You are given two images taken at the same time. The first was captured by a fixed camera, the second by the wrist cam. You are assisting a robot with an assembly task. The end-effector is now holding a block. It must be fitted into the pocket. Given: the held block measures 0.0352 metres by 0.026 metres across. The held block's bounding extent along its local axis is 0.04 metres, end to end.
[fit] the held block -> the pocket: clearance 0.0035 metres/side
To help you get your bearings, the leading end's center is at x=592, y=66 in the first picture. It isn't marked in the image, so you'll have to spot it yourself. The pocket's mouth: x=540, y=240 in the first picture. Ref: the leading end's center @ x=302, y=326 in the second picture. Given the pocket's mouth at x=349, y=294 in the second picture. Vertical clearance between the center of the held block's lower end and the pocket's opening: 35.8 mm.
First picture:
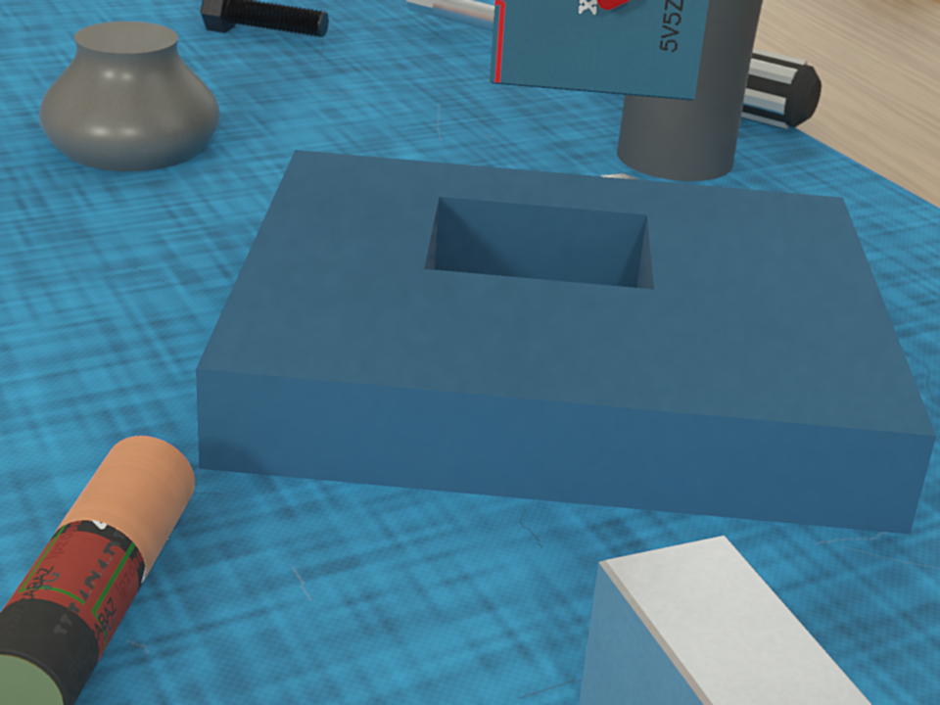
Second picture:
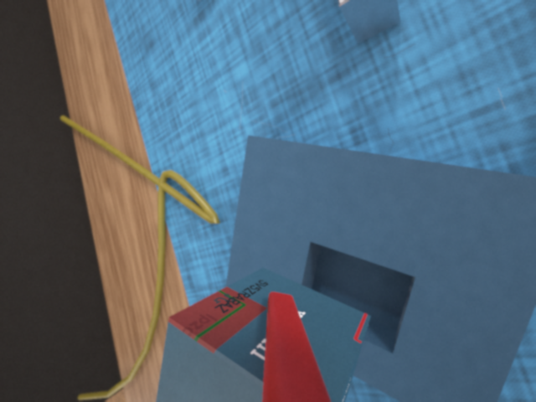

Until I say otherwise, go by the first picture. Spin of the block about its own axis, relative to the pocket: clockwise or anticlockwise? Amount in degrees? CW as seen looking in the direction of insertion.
clockwise, 1°

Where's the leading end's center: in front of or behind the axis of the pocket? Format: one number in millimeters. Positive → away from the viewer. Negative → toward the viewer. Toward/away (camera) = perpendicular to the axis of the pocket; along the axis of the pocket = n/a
-1.0

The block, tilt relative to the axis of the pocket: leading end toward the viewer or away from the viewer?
away

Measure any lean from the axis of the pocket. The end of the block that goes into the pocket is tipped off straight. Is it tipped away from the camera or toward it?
away
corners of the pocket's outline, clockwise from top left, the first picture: x=439, y=196, x=646, y=214, x=654, y=289, x=424, y=269
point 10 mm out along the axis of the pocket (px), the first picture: x=545, y=192
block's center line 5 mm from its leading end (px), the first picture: x=595, y=39
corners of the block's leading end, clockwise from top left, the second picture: x=264, y=269, x=368, y=315, x=346, y=392, x=250, y=334
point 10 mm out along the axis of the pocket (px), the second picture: x=342, y=304
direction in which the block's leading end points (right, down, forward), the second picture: [0.49, -0.05, 0.87]
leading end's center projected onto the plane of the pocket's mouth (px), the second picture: x=335, y=285
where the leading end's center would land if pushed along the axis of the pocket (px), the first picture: x=572, y=246
